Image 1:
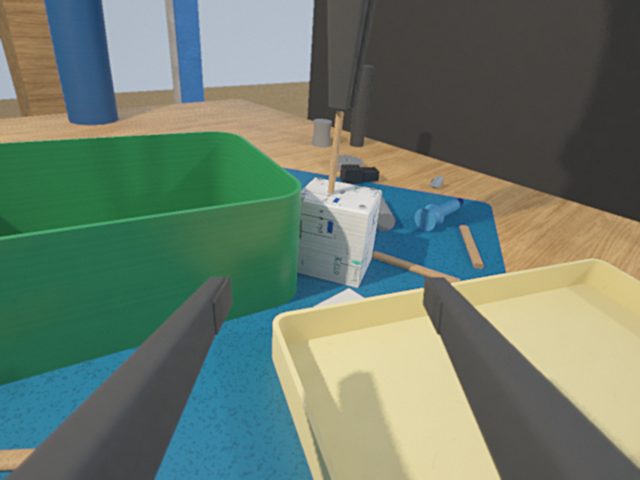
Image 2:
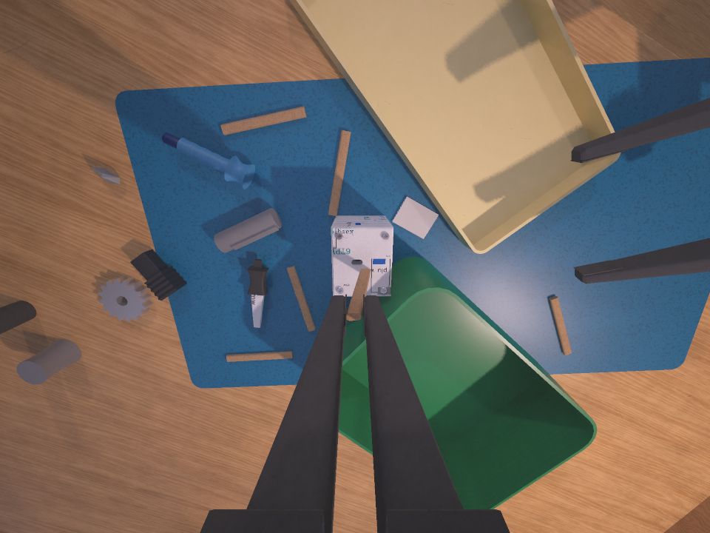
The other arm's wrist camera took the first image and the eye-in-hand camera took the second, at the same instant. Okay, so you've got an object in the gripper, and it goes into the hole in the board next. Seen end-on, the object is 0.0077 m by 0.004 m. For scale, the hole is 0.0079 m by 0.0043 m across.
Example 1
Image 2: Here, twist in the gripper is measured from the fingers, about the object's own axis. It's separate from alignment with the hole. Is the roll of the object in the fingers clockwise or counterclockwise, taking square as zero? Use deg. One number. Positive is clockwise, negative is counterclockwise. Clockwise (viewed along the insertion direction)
-8
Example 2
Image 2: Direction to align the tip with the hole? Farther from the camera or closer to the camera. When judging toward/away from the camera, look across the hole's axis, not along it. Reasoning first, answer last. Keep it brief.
Image 2: tip at (365, 271), hole at (357, 262)
Image 1: tip at (330, 192), hole at (341, 192)
Let g be the gap along the axis, d the offset away from image 2's camera, and s the offset to the right in image 2
s ≈ 5.5 mm
In image 2 it looks 6.2 mm out along the axis: 0.3 g + 0.95 d - 0.04 s = 6.2
In image 1 it looks -1.0 mm out along the axis: 0.93 g + 0.07 d - 0.37 s = -1.0
Solving: g = 0.6 mm, d = 6.6 mm
So: closer
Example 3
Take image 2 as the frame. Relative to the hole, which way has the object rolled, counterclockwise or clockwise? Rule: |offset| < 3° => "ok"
counterclockwise
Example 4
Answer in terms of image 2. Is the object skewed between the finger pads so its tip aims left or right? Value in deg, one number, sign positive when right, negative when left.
+7
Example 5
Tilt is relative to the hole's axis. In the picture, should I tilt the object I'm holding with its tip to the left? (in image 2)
Yes
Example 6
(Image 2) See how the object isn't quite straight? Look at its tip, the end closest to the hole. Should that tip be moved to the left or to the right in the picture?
Left
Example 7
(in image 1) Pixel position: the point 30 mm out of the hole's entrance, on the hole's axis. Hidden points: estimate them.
(346, 149)
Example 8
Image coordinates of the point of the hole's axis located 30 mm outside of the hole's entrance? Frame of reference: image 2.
(357, 277)
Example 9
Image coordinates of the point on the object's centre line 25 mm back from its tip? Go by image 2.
(361, 284)
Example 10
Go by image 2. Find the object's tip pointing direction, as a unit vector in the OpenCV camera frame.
[0.12, -0.32, 0.94]
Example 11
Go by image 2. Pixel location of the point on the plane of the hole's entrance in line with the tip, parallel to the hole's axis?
(365, 270)
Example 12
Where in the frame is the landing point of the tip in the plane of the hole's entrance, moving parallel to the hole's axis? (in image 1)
(330, 193)
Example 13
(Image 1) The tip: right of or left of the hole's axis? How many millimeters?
7.5 mm left
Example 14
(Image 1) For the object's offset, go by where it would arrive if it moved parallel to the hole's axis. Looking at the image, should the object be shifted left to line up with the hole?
No
